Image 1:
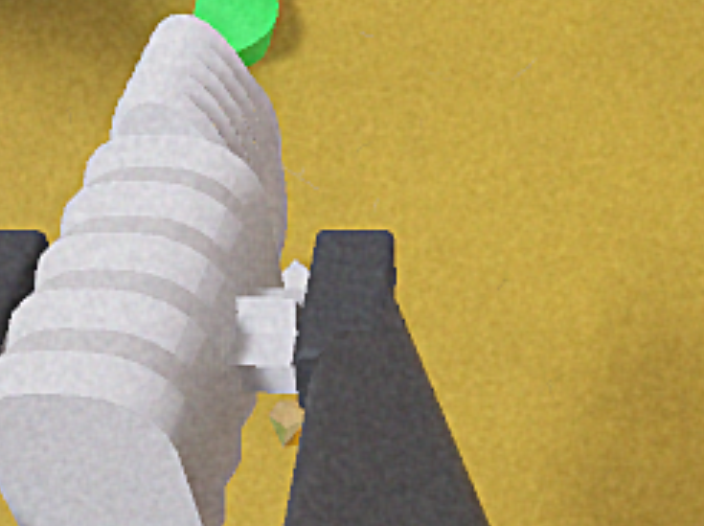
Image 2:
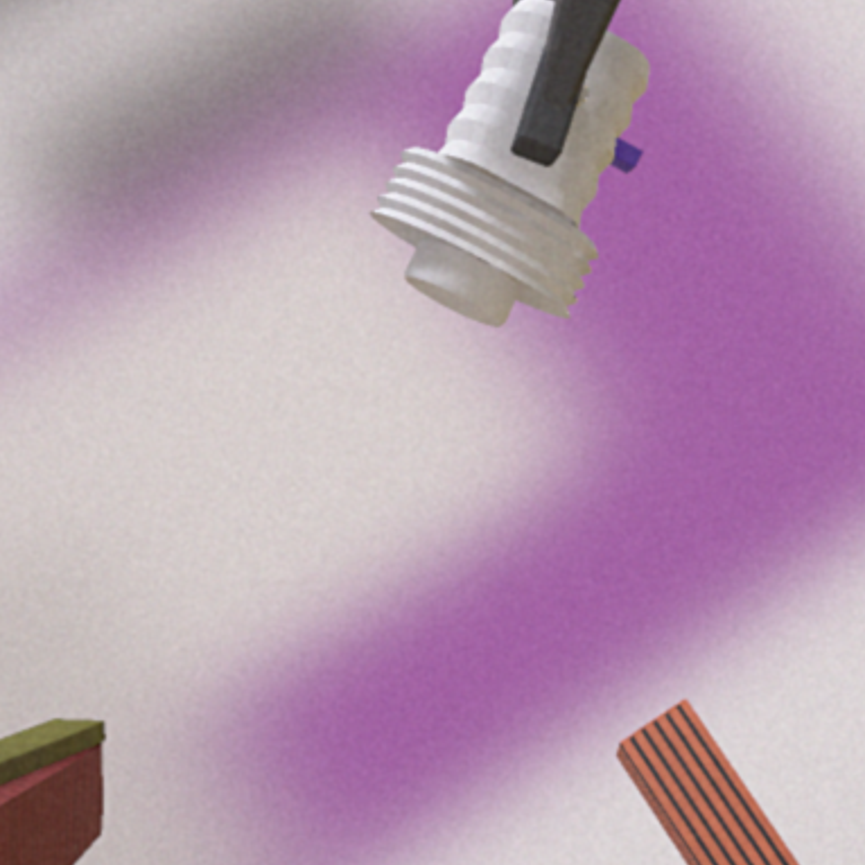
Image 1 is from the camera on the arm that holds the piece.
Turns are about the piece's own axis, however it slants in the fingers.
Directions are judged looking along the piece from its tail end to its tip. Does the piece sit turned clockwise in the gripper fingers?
No
